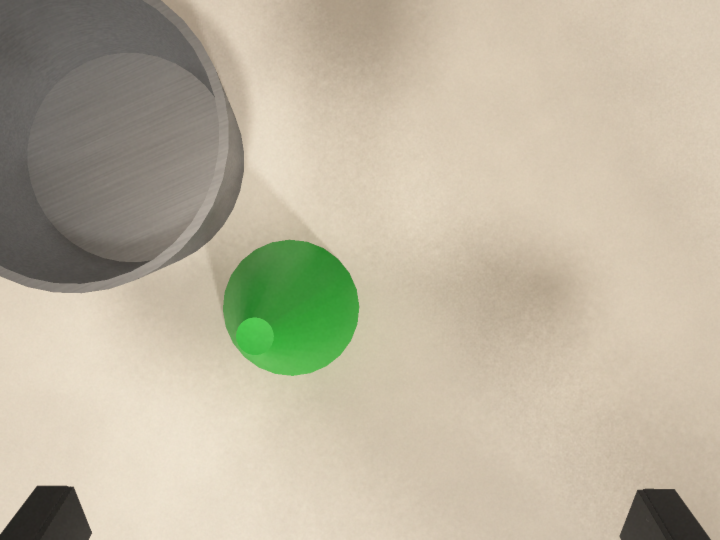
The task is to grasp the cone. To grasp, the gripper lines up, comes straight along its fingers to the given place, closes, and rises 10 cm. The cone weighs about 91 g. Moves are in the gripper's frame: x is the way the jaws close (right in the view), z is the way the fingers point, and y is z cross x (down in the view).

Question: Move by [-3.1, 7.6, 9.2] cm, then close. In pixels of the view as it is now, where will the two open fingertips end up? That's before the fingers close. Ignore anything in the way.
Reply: [166, 436] and [411, 437]

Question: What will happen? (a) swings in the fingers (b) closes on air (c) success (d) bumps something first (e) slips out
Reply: b

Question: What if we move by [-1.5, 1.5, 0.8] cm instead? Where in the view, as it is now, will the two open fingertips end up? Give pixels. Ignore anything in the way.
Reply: [55, 519] and [529, 522]

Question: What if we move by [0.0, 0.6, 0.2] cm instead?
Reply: [97, 518] and [614, 521]
